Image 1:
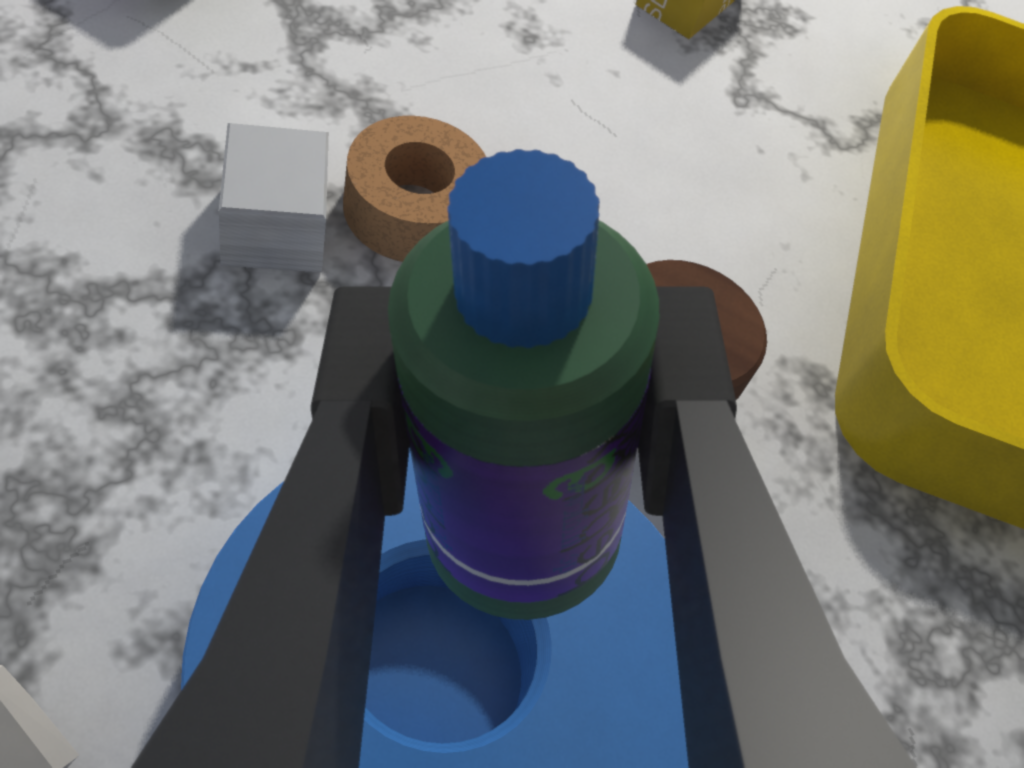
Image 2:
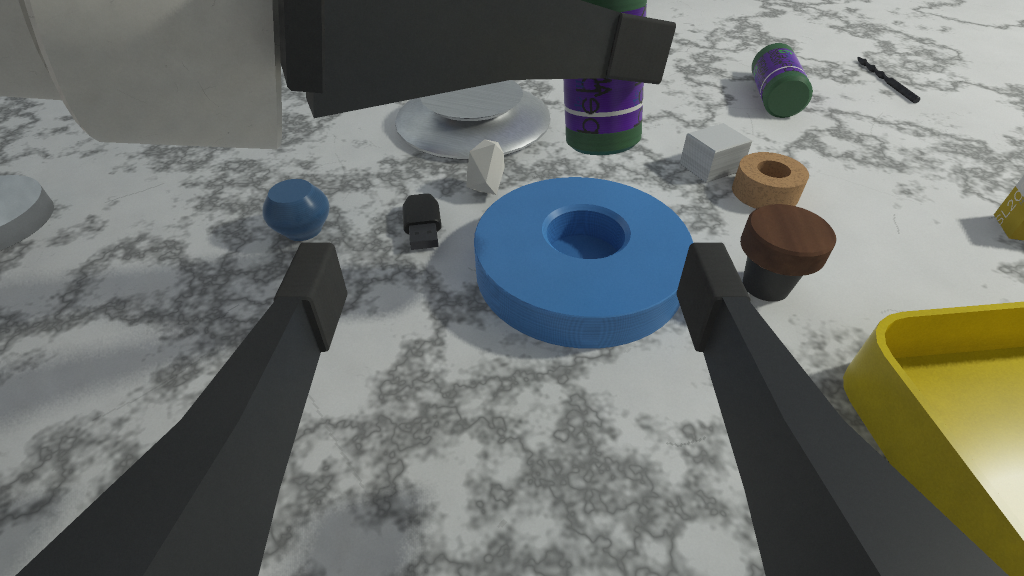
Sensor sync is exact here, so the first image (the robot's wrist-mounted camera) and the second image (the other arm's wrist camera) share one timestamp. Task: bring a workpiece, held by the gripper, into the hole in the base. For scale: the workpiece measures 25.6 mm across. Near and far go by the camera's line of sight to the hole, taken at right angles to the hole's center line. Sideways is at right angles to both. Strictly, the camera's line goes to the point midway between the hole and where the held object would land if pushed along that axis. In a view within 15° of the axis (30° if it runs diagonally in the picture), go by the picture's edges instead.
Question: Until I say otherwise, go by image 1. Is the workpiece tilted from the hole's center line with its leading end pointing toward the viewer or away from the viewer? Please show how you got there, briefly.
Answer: Leading end at (523, 532)
50 mm back along its center line: (523, 309)
If it were straight, that would be at (625, 308)
The difference has a component of 33.5 px toward the viewer
At about 8.1 px/mm, that's 33.5 / 8.1 = 4.1 mm
Its top leans asin(4.1 / 50) = 5° that way, so its leading end points away from the viewer
So: Away
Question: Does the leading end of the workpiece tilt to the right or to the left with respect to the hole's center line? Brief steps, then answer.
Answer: Leading end at (523, 532)
50 mm back along its center line: (523, 309)
If it were straight, that would be at (625, 308)
The difference has a component of 93.3 px to the left
At about 10.46 px/mm, that's 93.3 / 10.46 = 8.9 mm
Its top leans asin(8.9 / 50) = 10° that way, so its leading end points to the right
So: Right
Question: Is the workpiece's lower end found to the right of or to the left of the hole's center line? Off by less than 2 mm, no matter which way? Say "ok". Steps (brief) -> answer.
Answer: Leading end at (523, 532), hole at (443, 640)
Gap along the axis ≈ 41.4 mm
Pushed straight in, it lands at (473, 643)
Its miss has a component of 29.2 px to the right
Scale that way ≈ 6.17 px/mm
Offset = 29.2 / 6.17 = 4.7 mm
So: Right
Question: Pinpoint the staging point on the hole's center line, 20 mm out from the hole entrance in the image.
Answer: (462, 591)
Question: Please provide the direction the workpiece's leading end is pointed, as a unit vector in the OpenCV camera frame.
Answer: [0.00, 0.54, 0.84]
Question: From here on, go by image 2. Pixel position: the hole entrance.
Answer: (586, 229)
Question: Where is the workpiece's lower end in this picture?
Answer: (603, 143)
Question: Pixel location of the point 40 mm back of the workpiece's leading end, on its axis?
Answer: (603, 15)
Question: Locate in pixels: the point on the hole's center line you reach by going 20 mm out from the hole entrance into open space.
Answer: (590, 188)
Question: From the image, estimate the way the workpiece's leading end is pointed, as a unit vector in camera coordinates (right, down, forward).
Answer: [0.10, 0.82, 0.56]
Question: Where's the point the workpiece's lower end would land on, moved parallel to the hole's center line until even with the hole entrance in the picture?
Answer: (591, 237)
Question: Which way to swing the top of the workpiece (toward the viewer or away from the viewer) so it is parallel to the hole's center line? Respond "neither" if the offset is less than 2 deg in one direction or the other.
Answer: Toward
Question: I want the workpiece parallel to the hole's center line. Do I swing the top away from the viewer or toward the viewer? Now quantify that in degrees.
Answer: Toward, 9 deg
